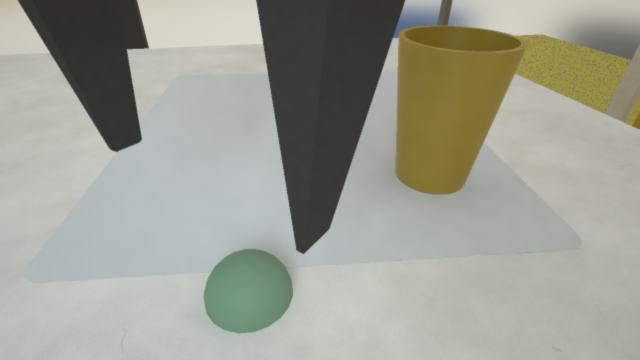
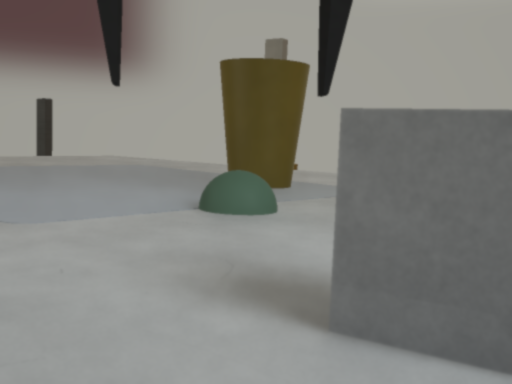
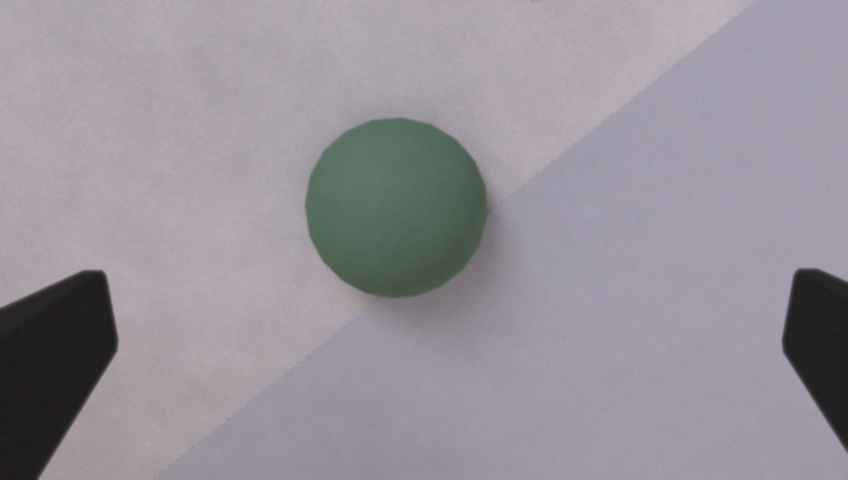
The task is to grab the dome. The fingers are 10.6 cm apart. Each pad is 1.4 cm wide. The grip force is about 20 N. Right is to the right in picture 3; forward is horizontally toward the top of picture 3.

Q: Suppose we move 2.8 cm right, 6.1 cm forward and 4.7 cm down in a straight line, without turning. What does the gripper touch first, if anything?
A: Nothing
